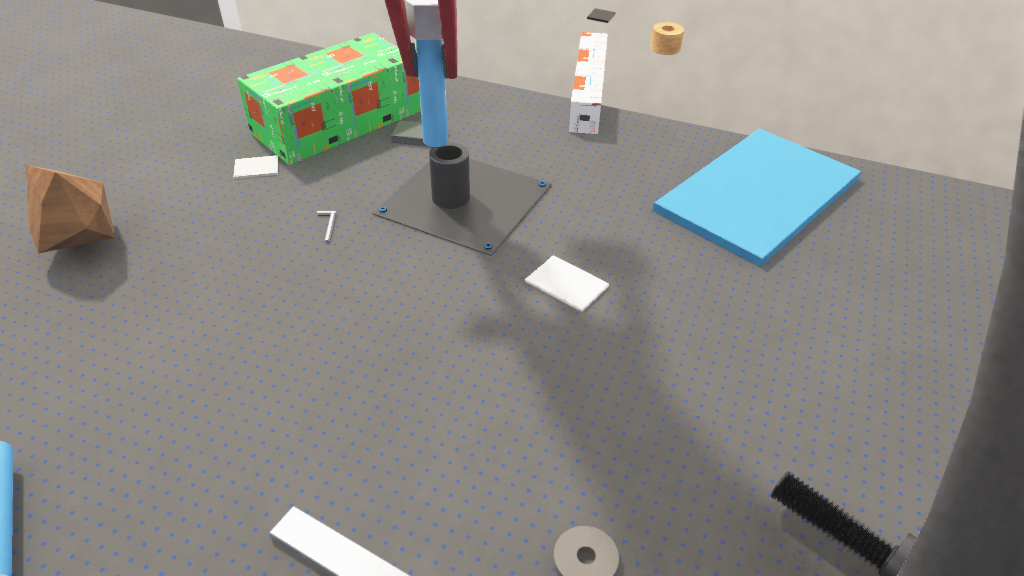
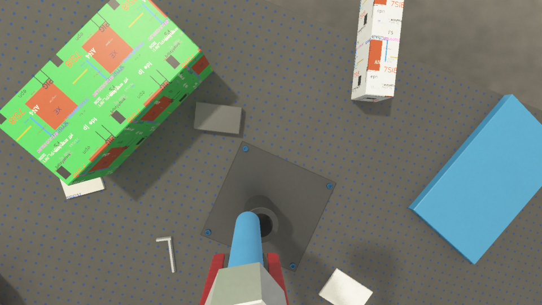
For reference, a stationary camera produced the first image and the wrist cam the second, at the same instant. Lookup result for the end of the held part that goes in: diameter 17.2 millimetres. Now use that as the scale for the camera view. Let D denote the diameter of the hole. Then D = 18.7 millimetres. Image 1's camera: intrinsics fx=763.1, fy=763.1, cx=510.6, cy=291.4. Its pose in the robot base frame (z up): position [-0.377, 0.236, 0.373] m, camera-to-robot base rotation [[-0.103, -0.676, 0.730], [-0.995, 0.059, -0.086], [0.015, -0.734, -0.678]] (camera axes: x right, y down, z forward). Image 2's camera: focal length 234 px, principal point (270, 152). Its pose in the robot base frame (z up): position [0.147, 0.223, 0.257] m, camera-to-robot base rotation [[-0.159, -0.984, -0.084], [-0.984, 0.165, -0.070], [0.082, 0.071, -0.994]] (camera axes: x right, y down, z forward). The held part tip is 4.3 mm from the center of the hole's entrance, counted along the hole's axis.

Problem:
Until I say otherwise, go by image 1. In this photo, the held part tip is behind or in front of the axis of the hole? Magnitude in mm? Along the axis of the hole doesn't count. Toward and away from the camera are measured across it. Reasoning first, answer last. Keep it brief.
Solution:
Image 1: tip at (435, 143), hole at (448, 152)
Image 2: tip at (247, 222), hole at (260, 225)
Let g be the gap along the axis, d the offset away from image 1's camera, and s the offset to the right in image 1
s ≈ -8.7 mm
In image 1 it looks 6.9 mm out along the axis: 0.84 g + 0.54 d + 0.01 s = 6.9
In image 2 it looks -3.6 mm out along the axis: 0.37 g - 0.93 d - 0.05 s = -3.6
Solving: g = 4.4 mm, d = 6.1 mm
Answer: behind, 6.1 mm
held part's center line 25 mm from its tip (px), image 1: (433, 110)
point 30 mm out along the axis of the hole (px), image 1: (447, 114)
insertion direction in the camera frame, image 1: [-0.02, 0.73, 0.68]
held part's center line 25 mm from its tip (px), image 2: (247, 236)
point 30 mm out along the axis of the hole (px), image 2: (262, 243)
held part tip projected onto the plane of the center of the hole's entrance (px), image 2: (247, 219)
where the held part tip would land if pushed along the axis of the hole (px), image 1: (436, 148)
